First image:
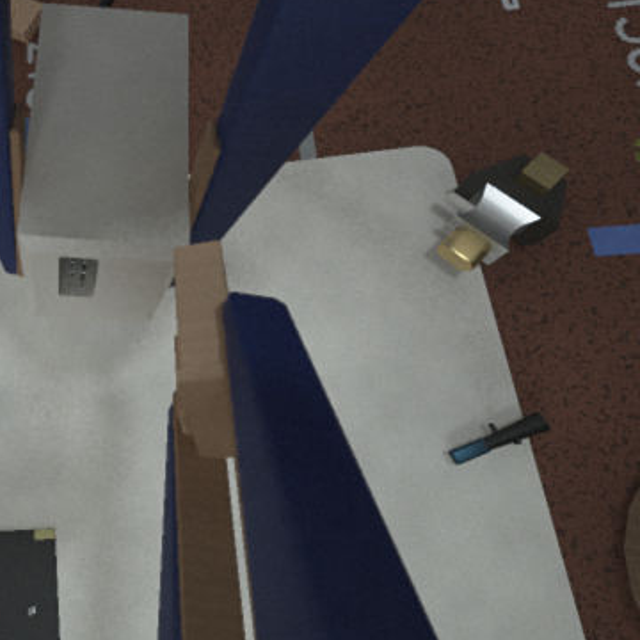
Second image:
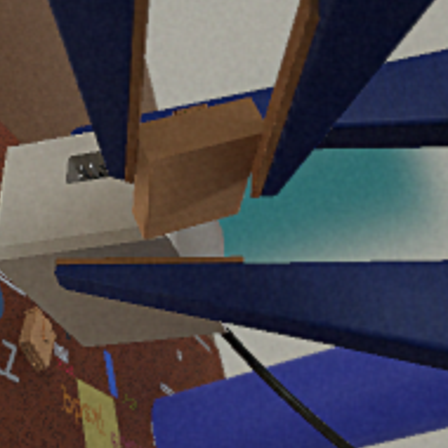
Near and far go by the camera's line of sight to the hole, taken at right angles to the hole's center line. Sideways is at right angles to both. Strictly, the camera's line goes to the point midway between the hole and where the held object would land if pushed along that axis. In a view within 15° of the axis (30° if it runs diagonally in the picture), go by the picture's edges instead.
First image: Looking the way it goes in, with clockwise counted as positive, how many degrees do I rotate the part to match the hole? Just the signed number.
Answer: +21
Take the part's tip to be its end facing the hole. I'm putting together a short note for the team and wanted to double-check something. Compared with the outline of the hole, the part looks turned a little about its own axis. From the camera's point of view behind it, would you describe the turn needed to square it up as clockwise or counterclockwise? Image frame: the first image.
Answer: Clockwise
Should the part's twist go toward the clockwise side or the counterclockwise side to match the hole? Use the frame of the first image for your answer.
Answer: clockwise
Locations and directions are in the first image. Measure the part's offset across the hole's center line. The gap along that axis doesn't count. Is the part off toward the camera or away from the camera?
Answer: toward the camera
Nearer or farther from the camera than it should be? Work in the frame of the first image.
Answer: nearer
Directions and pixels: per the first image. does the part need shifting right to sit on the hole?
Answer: no
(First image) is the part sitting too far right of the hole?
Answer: yes
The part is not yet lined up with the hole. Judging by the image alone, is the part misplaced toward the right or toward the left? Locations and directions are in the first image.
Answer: Toward the right
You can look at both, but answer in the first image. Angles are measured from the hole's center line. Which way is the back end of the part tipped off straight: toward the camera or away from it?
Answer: The back end is tipped toward the camera.
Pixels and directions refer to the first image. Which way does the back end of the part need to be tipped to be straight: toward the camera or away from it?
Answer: The back end needs to be tipped away from the camera.
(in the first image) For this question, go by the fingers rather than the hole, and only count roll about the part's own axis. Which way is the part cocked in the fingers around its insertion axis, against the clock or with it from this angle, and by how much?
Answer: Against the clock, 26°
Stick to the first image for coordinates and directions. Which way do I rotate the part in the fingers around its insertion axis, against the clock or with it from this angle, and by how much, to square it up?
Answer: With the clock, 26°
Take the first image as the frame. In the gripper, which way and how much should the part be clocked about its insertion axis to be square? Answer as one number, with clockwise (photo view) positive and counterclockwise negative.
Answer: 26°
